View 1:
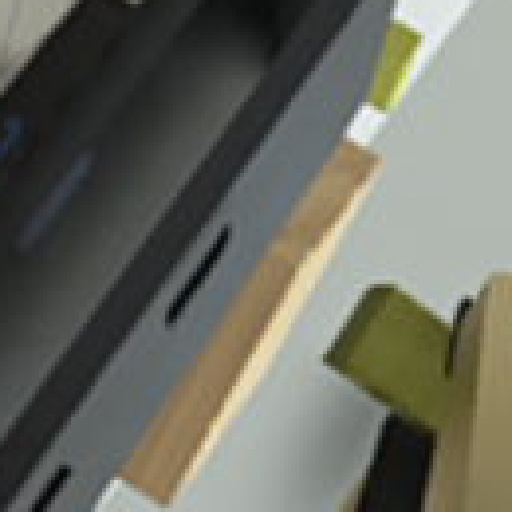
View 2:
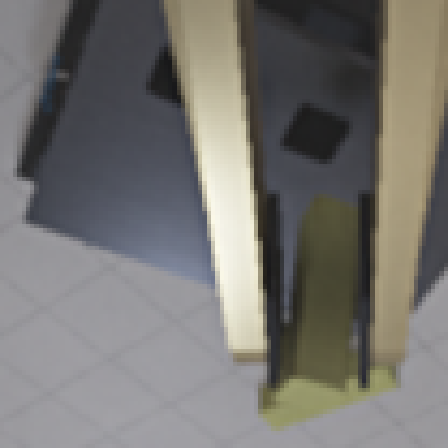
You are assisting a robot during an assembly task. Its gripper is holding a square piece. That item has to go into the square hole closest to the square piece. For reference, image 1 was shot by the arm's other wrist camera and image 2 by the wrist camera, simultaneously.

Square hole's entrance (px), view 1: (198, 276)
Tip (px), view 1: (357, 323)
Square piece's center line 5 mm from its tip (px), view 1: (400, 354)
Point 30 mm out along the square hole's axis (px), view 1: (486, 456)
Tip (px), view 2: (332, 216)
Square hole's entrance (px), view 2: (315, 134)
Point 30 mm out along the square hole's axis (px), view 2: (319, 257)
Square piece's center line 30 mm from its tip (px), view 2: (311, 381)
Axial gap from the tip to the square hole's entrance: 14 mm
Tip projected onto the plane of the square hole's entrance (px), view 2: (330, 161)
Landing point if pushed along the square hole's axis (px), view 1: (228, 242)

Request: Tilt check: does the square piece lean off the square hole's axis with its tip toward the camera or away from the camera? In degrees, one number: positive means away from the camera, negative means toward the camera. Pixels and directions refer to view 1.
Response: -15

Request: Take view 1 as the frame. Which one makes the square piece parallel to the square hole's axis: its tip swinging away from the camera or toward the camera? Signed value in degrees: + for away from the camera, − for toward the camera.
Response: 15

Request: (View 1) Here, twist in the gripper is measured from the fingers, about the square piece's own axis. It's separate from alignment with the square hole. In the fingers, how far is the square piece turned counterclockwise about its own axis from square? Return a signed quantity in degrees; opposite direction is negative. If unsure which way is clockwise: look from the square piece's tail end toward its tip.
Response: -23

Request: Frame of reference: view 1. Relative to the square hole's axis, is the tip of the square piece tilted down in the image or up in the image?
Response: Up

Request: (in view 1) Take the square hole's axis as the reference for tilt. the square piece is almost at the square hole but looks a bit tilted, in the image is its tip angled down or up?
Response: its tip is angled up.

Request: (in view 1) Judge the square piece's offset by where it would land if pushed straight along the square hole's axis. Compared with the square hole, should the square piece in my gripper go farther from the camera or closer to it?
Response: It should go closer to the camera.

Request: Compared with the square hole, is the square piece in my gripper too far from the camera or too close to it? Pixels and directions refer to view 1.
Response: It's too far from the camera.
